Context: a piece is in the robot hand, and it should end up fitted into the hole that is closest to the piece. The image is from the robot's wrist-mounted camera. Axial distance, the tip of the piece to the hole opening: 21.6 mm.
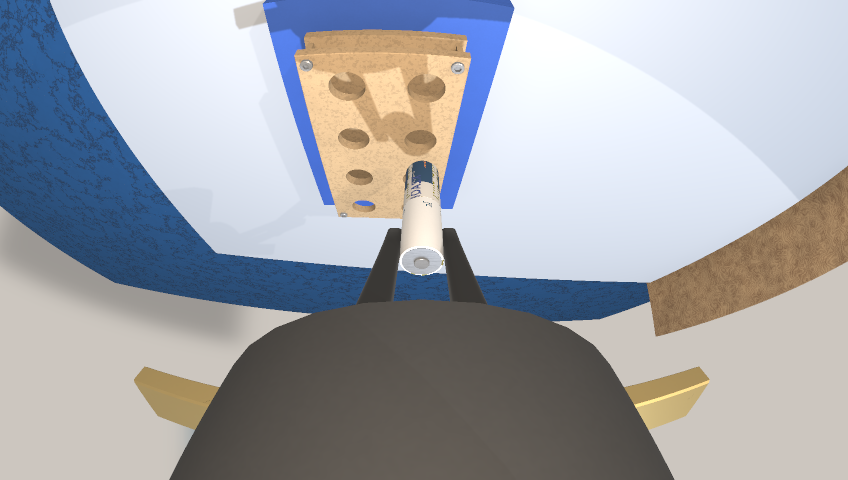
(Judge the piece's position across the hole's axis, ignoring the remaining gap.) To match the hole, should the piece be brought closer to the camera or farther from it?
Closer

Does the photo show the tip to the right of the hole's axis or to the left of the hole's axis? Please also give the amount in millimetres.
right, 1.0 mm

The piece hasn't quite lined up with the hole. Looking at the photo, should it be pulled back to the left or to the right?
It should be pulled back to the left.

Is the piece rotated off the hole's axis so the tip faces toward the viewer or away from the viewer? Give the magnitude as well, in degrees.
away, 20.5°
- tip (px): (422, 174)
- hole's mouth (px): (420, 141)
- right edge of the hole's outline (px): (436, 141)
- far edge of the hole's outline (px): (420, 151)
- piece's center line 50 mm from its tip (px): (421, 236)
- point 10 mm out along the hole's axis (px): (420, 153)
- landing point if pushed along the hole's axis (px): (422, 145)
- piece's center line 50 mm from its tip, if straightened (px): (422, 257)
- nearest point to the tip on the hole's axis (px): (420, 169)
